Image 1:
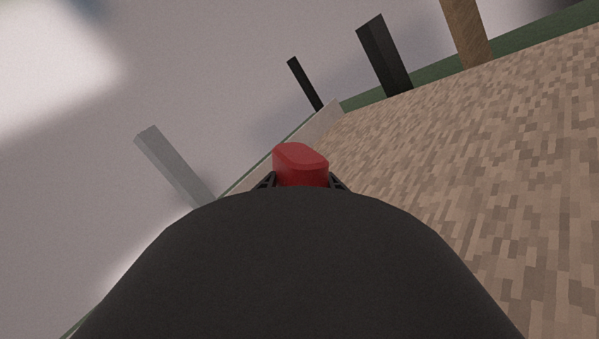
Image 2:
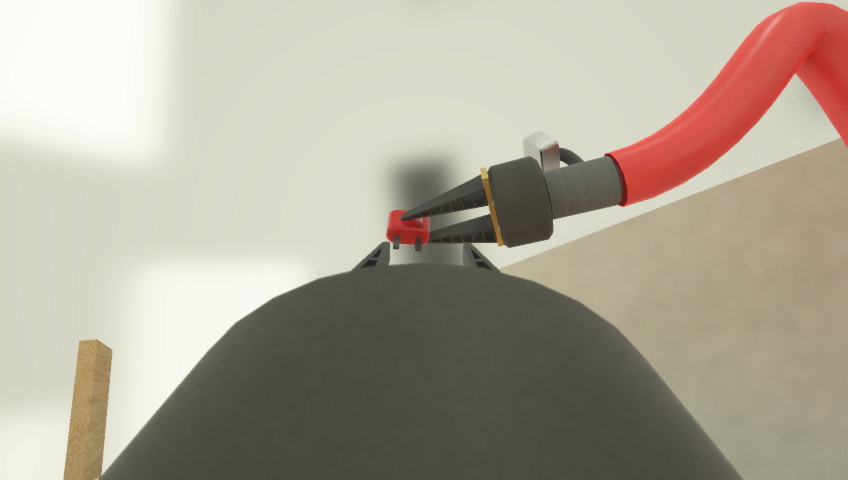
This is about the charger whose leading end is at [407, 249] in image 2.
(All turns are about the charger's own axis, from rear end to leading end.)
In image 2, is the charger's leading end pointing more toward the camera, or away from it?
toward
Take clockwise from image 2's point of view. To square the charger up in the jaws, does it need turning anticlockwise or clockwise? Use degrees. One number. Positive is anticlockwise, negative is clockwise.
+24
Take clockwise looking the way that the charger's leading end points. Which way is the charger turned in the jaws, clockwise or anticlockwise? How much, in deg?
anticlockwise, 24°
